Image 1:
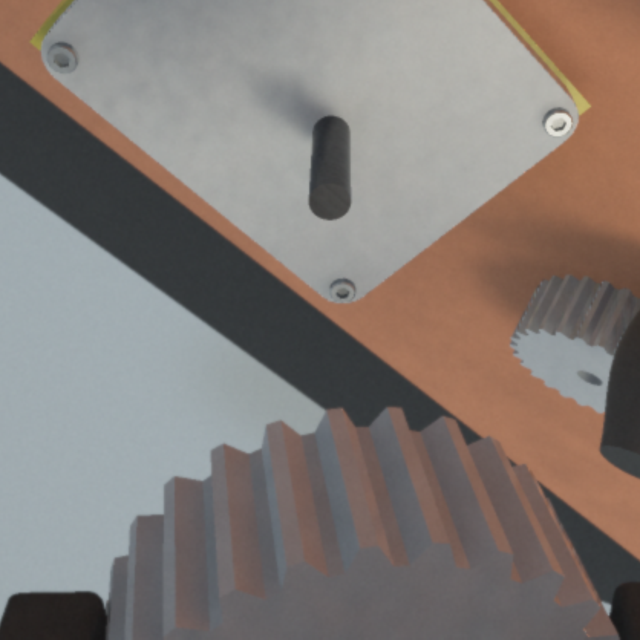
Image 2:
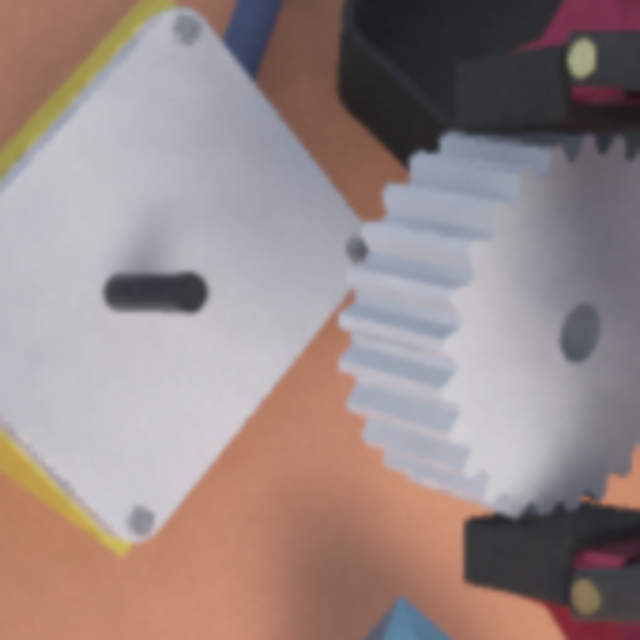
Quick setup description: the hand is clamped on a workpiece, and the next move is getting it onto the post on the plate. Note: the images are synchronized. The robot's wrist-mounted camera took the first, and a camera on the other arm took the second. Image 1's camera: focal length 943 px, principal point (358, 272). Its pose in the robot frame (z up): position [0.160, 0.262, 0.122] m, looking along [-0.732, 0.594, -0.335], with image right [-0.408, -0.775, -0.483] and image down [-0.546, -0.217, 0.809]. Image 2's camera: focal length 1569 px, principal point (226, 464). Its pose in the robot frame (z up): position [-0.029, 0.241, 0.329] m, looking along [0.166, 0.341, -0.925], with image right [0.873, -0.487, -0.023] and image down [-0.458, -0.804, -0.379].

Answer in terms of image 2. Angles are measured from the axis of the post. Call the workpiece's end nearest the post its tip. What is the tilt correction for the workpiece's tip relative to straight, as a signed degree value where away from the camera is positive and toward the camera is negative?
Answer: +7°
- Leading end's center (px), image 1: (340, 591)
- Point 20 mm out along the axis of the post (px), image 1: (328, 258)
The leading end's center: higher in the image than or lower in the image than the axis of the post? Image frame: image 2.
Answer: Lower
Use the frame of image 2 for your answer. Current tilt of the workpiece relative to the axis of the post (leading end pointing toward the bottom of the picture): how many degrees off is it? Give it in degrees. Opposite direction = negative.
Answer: -9
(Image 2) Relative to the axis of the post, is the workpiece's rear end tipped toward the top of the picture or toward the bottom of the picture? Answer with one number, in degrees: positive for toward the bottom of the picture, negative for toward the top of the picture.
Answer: +9
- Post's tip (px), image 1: (329, 202)
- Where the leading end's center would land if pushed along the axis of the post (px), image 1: (341, 212)
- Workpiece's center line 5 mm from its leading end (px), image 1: (347, 623)
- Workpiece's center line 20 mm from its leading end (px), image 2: (576, 332)
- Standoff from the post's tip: 88.9 mm
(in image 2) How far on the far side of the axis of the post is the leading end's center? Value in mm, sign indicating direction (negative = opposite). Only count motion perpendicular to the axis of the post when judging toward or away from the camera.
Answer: -2.3
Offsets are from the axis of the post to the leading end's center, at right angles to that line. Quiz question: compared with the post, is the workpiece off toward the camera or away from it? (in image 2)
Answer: Toward it
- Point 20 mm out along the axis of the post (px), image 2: (244, 292)
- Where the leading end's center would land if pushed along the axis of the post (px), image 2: (180, 305)
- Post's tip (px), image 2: (190, 292)
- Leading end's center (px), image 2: (474, 309)
